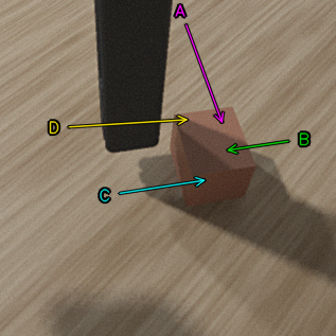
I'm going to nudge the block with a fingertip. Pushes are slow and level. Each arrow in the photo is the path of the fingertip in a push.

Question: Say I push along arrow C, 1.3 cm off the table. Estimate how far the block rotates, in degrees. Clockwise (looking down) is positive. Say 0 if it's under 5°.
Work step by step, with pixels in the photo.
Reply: The push goes from (119, 193) to (204, 180).
In the photo, it goes mostly right.
The center of mass is at (209, 156). Projected to the push's height, it's at (210, 152).
The push's line passes below the center of mass.
Pushing right, below the center of mass, turns it counterclockwise.
Answer: -32
